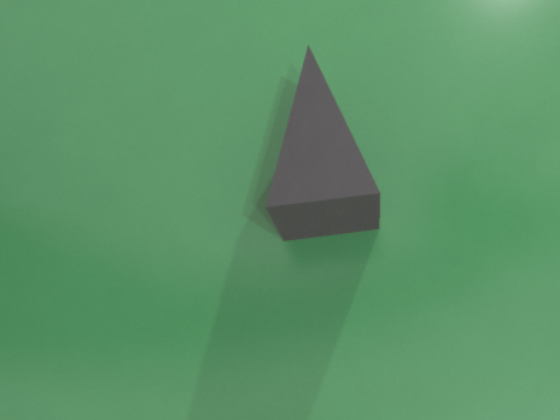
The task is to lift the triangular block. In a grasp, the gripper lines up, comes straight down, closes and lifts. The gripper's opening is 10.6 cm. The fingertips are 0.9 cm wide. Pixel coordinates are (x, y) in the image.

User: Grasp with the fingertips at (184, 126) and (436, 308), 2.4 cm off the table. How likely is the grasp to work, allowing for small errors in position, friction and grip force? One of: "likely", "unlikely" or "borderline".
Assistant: borderline
